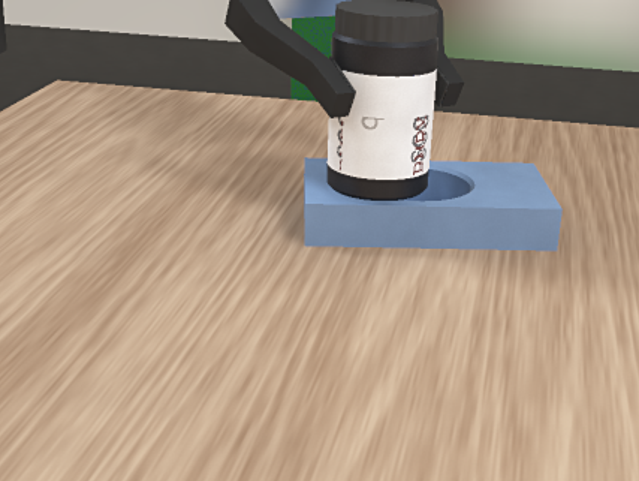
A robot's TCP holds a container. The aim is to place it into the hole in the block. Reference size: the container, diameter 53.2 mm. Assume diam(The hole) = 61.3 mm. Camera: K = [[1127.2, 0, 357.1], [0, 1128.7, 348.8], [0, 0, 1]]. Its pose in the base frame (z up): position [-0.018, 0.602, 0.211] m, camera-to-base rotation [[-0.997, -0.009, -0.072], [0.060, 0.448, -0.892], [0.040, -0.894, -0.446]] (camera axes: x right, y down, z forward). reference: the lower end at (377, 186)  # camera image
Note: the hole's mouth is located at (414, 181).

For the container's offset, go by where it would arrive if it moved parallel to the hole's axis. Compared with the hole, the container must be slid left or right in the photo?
Right
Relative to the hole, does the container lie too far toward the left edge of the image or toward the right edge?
It lies too far toward the left edge.
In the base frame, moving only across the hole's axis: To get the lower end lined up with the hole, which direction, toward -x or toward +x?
-x
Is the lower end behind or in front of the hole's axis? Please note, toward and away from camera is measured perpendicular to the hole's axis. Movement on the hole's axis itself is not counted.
in front
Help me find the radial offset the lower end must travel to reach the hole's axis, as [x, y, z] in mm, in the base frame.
[-20.9, -10.8, 0.0]
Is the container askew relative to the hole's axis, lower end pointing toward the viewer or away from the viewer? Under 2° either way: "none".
none
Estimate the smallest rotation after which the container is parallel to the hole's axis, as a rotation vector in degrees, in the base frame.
[0, 0, 0]
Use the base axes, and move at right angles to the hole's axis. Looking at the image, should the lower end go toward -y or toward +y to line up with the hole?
-y
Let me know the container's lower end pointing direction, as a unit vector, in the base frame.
[0.01, 0.01, -1.00]
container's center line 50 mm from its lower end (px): (382, 91)
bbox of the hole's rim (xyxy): [357, 163, 471, 199]
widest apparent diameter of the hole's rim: 114 px
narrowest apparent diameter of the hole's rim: 35 px
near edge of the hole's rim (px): (414, 199)
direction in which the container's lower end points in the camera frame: [-0.05, 0.90, 0.44]
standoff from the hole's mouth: 0.4 mm
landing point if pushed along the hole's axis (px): (376, 186)
